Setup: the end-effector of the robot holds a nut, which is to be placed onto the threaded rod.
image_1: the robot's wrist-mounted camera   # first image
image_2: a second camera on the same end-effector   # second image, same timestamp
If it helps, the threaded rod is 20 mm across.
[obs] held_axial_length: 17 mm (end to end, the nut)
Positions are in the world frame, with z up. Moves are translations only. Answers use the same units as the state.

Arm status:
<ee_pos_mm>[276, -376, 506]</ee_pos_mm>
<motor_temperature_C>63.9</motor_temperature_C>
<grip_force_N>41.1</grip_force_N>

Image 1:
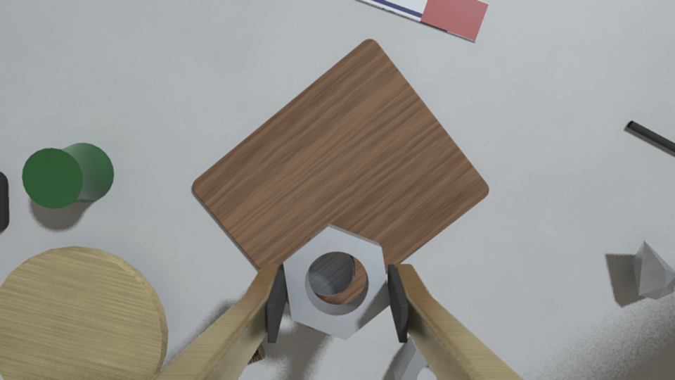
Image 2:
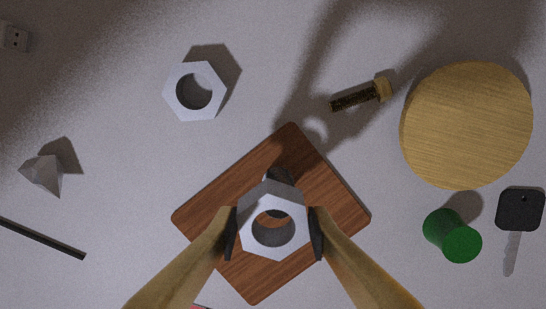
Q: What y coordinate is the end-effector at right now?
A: -376 mm

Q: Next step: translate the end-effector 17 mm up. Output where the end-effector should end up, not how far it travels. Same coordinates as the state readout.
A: [276, -376, 523]
